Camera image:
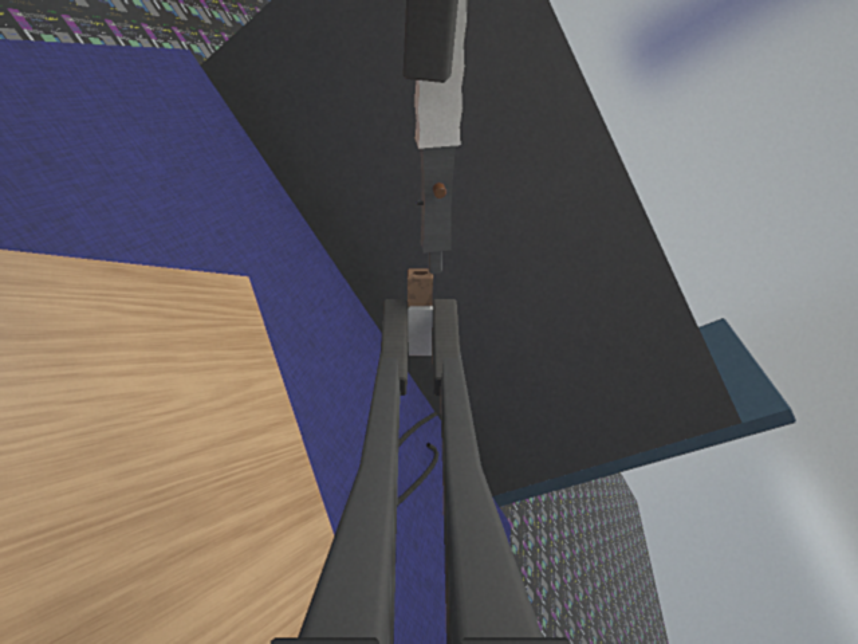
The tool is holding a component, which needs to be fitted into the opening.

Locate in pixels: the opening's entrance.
(420, 272)
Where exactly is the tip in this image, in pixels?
(435, 271)
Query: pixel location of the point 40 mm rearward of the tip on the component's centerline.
(437, 130)
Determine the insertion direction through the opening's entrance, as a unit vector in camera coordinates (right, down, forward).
[0.00, 0.82, 0.58]
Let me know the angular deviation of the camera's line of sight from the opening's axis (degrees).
60°
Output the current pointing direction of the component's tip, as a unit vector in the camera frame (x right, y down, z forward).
[0.01, 0.72, 0.69]
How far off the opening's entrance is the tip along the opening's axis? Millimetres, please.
0 mm
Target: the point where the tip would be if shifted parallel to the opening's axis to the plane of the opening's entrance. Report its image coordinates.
(435, 272)
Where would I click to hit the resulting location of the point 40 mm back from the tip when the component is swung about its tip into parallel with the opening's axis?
(438, 121)
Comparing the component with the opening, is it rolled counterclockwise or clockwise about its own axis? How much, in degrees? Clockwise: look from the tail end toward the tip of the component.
Unclear from this view: probably between 23° clockwise and 23° counterclockwise. A closer look or another angle would help.
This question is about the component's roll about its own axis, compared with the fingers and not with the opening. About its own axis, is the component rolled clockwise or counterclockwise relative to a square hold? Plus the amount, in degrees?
Unclear from this view: probably between 15° clockwise and 30° counterclockwise. A closer look or another angle would help.
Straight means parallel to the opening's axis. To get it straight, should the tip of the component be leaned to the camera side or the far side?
Lean it 9° to the camera side.
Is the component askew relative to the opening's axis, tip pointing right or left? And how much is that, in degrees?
0°
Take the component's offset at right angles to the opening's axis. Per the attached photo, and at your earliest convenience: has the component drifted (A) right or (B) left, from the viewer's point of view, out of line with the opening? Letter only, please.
A
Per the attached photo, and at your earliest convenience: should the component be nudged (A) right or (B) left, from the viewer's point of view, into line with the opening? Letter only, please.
B
